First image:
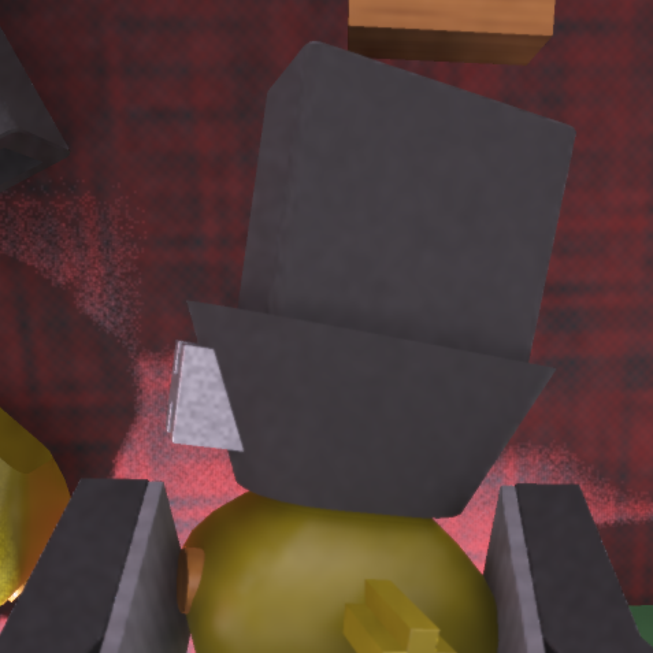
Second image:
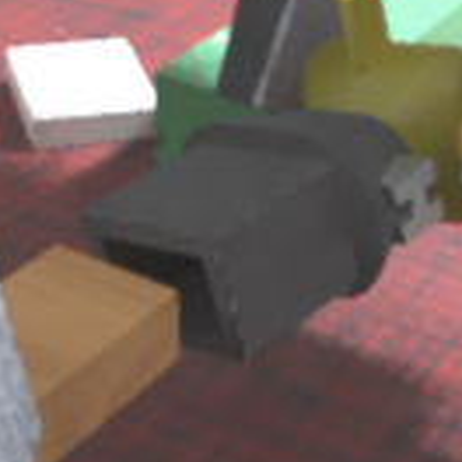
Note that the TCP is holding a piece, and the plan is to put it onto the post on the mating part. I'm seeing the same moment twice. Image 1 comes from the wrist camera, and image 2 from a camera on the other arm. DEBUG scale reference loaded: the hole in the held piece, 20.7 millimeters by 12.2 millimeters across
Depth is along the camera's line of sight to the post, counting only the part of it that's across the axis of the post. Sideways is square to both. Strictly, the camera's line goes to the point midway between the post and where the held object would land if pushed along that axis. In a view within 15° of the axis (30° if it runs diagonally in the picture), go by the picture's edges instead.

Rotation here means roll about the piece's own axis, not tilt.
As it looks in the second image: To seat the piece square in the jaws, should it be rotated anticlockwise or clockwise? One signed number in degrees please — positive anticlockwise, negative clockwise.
-18
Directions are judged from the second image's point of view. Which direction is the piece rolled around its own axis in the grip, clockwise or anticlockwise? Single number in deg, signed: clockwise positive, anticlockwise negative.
-18
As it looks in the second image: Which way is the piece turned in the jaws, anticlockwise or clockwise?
Anticlockwise
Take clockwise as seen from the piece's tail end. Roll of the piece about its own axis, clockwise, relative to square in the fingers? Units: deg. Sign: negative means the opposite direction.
18
